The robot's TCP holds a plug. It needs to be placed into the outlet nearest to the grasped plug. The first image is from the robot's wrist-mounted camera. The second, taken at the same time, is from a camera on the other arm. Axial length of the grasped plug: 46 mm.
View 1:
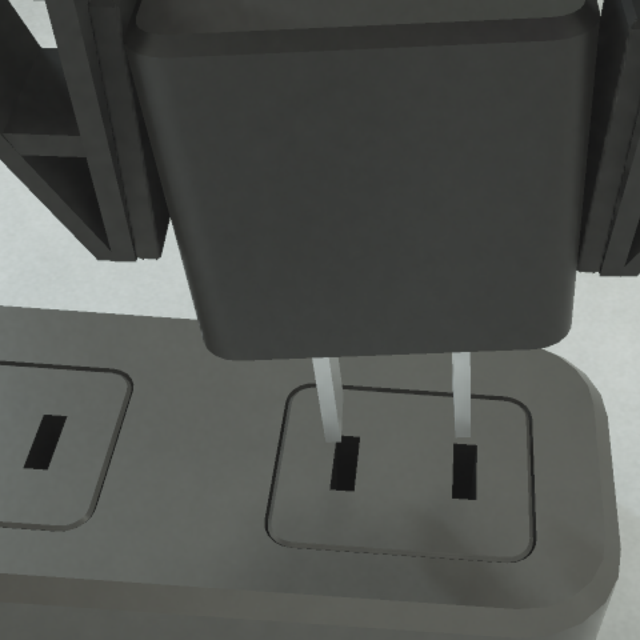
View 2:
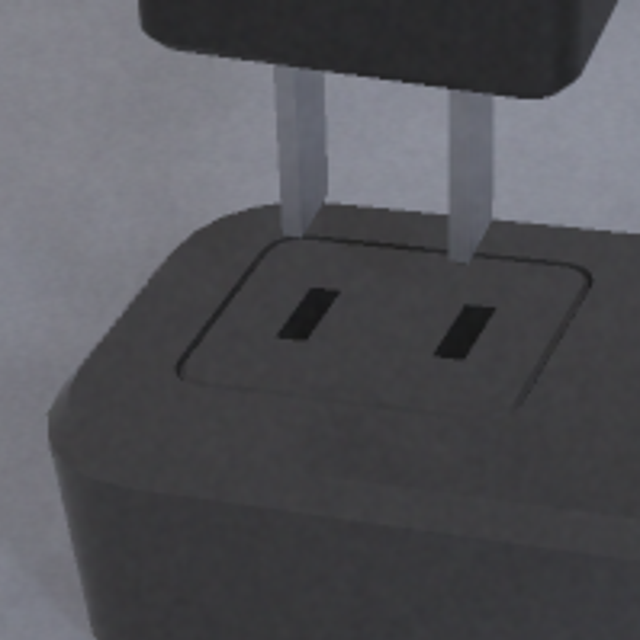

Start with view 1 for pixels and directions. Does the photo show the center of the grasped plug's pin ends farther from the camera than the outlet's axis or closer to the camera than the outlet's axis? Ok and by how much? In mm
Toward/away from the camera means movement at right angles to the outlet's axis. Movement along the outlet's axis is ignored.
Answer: Closer, 0.1 mm

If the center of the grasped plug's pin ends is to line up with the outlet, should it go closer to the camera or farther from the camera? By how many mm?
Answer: Farther, 0.1 mm

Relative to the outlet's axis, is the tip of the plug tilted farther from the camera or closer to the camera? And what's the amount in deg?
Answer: Closer, 0.9 deg

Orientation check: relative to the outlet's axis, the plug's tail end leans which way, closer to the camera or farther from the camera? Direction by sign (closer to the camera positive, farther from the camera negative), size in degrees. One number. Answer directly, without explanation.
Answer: -0.9

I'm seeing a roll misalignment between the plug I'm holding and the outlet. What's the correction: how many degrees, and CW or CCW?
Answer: 3.5° CW

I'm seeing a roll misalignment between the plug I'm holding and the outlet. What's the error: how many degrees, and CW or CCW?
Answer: 3.5° CCW

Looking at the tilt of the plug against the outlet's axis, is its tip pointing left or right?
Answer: Right

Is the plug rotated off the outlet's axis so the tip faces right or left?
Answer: Right
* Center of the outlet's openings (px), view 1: [405, 466]
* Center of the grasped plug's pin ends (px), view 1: [398, 418]
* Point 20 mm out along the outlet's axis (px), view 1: [414, 333]
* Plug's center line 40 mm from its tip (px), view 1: [368, 51]
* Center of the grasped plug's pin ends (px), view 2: [387, 230]
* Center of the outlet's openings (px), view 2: [385, 322]
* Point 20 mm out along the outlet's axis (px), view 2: [356, 78]
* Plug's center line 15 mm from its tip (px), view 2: [383, 44]
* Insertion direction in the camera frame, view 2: [0.10, 0.73, 0.68]
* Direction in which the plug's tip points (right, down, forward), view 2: [0.02, 0.70, 0.72]
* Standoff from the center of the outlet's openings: 8.0 mm
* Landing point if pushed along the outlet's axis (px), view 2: [398, 323]
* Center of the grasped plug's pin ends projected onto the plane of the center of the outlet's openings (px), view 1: [395, 466]
